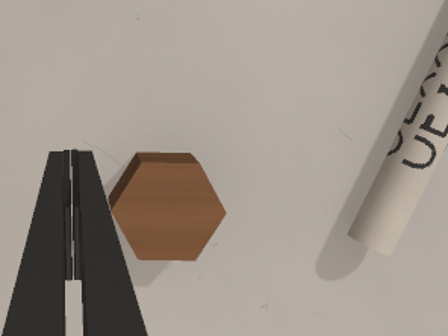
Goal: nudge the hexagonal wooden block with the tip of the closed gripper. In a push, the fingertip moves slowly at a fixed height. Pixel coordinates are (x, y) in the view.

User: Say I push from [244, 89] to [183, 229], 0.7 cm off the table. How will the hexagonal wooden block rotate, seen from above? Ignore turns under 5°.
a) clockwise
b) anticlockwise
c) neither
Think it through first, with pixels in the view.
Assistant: In the view, it goes mostly down.
The center of mass is at [165, 205].
The push's line passes right of the center of mass.
Pushing down, right of the center of mass, turns it clockwise.
Answer: a
